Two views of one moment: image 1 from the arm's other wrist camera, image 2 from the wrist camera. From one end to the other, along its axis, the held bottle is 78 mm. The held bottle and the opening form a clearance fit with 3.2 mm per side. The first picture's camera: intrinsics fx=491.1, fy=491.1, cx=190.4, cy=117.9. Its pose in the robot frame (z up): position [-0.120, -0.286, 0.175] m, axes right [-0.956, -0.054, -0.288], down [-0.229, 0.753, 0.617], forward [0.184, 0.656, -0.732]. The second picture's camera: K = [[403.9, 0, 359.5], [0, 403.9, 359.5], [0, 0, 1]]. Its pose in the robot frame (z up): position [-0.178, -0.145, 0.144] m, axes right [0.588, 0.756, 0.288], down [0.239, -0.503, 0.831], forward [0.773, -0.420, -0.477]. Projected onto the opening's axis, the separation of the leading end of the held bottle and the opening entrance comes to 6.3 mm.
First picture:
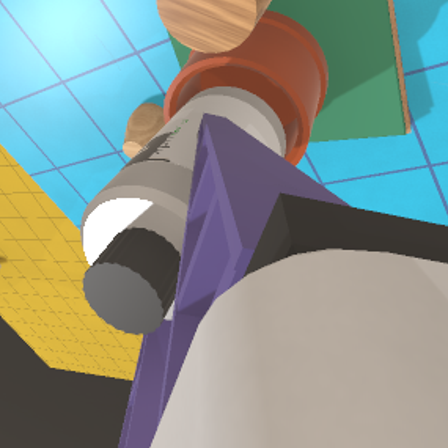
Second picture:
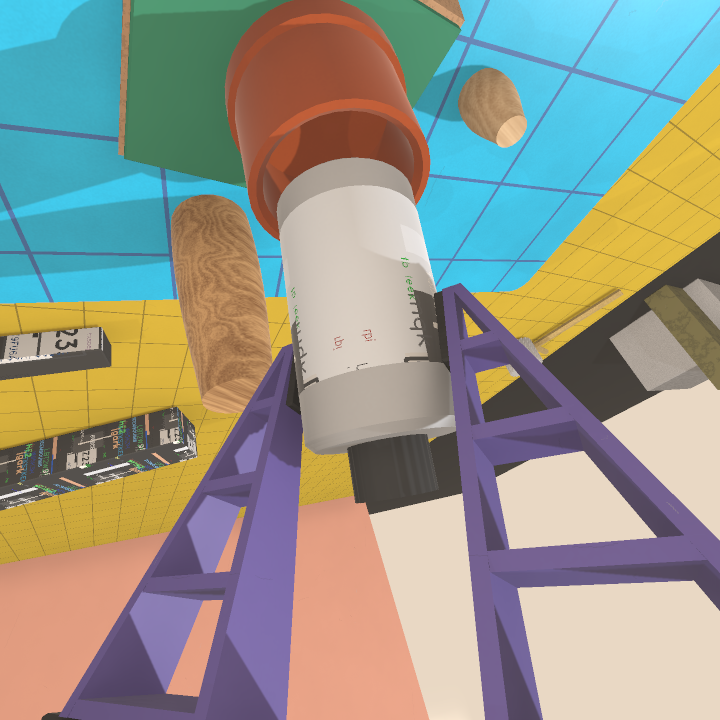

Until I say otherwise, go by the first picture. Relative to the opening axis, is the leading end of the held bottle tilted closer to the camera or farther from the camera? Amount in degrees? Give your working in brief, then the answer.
If it were straight, the held bottle would be seen about 38° from end-on
It's seen about 31° from end-on
Its tail end leans 38 - 31 = 7° closer to the camera, so its leading end points farther from the camera
=> 7° farther

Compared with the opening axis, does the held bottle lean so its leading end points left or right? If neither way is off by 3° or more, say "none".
right
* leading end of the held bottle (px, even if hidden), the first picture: [231, 136]
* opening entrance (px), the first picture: [233, 125]
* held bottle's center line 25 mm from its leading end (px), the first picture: [207, 172]
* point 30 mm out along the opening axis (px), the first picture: [207, 178]
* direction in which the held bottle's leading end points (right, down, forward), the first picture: [0.36, -0.40, 0.84]
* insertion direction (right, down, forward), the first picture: [0.33, -0.53, 0.79]
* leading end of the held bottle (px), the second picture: [344, 204]
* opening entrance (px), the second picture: [342, 190]
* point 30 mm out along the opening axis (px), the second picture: [367, 275]
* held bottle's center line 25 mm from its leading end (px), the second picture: [358, 284]
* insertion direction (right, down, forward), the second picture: [-0.24, -0.89, 0.39]
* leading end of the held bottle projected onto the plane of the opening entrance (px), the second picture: [339, 188]
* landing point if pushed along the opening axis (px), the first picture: [236, 126]
